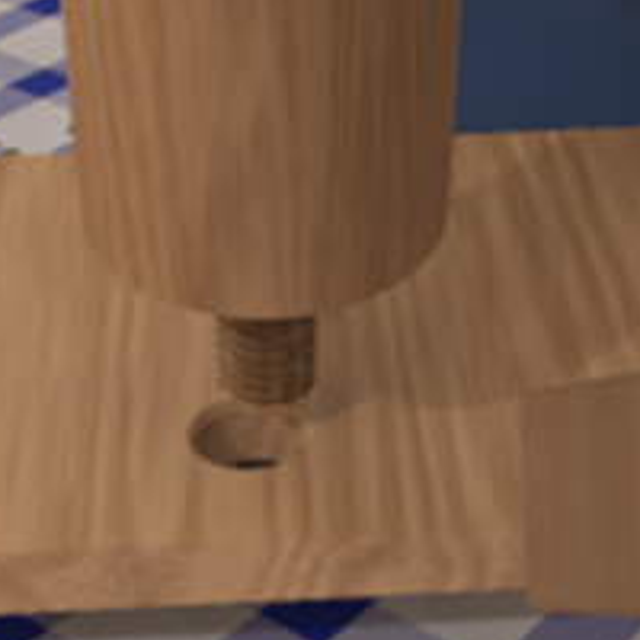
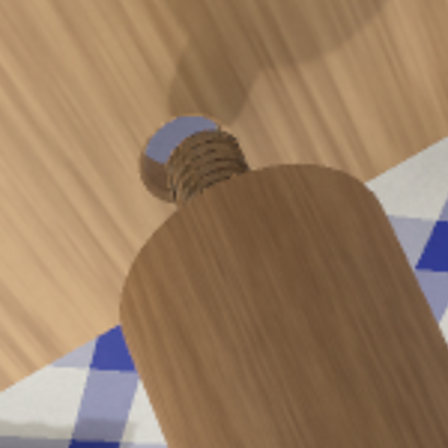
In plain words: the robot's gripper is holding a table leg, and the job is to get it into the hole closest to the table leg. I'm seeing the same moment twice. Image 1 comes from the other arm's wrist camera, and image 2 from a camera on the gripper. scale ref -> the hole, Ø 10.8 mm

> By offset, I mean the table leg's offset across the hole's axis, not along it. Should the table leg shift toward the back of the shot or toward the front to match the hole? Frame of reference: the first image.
Toward the front
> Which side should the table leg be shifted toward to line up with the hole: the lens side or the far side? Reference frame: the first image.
the lens side
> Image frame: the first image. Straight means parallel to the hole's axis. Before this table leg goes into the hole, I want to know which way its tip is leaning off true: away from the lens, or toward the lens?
Away from the lens
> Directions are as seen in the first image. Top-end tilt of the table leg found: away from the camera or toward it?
The top end is tilted 7° toward the camera.
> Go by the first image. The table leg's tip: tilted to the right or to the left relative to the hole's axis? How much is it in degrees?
left, 2°
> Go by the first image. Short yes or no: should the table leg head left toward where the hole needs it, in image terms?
Yes
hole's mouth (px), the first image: [250, 431]
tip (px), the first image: [267, 380]
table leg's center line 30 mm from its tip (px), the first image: [263, 112]
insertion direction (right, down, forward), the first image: [0.03, 0.76, 0.64]
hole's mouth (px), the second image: [187, 160]
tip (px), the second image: [202, 162]
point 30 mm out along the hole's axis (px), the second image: [240, 317]
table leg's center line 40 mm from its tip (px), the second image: [308, 407]
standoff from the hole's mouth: 4.7 mm
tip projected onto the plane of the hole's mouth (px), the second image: [194, 139]
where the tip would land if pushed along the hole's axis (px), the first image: [269, 419]
